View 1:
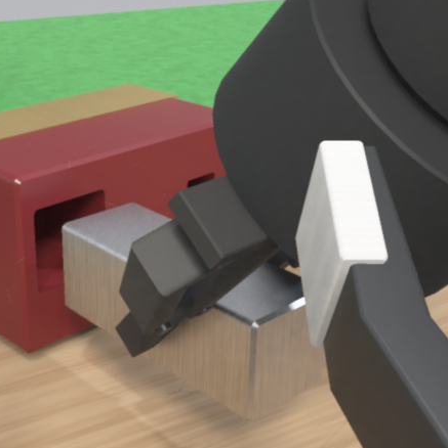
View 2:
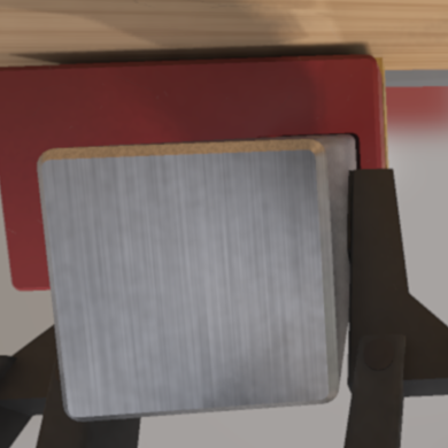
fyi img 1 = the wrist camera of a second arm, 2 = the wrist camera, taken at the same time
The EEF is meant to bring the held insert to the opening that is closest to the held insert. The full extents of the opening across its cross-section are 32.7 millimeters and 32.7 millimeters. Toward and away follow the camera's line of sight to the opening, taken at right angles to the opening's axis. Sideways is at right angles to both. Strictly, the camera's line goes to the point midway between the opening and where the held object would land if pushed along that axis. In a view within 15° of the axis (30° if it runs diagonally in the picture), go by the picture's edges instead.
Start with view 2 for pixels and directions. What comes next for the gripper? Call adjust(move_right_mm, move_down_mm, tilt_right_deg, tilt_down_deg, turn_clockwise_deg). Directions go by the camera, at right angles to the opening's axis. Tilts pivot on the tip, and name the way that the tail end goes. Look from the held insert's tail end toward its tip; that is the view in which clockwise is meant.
adjust(0.0, 0.0, -3, 1, 0)
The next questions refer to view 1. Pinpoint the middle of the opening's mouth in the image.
(71,240)
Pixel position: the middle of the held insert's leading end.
(99,253)
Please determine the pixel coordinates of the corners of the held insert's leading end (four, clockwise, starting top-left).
(62,225), (131,204), (131,278), (66,303)
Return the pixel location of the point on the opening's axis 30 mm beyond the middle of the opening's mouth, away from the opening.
(126,266)
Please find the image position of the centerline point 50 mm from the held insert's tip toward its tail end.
(196,305)
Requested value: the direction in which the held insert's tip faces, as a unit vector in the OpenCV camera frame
[-0.64, -0.29, 0.71]
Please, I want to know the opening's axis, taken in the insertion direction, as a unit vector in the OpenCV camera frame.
[-0.68, -0.27, 0.68]
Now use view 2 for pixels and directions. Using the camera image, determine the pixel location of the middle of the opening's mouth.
(309,187)
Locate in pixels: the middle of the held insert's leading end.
(299,193)
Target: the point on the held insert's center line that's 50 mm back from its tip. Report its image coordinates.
(262,225)
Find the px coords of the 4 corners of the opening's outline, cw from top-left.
(252,136), (359,132), (364,236), (259,241)
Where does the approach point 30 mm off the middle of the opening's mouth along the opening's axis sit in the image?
(289,200)
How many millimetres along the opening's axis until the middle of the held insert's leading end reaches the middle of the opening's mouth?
15 mm
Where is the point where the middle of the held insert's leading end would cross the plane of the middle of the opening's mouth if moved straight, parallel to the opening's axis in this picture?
(309,187)
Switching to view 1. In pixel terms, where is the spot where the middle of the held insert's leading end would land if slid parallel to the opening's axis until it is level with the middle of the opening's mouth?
(71,240)
